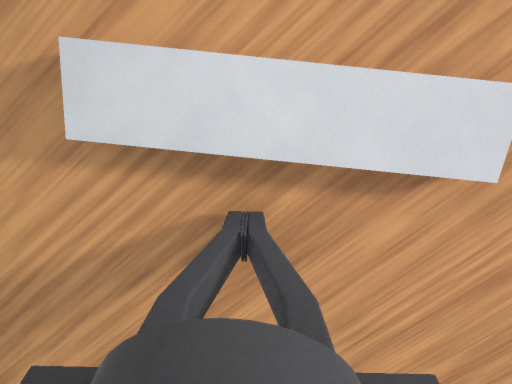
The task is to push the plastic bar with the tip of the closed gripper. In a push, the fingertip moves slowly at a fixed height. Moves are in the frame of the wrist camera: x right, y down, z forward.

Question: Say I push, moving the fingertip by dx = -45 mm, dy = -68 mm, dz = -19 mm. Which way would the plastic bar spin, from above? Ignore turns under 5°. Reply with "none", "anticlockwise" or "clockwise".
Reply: clockwise
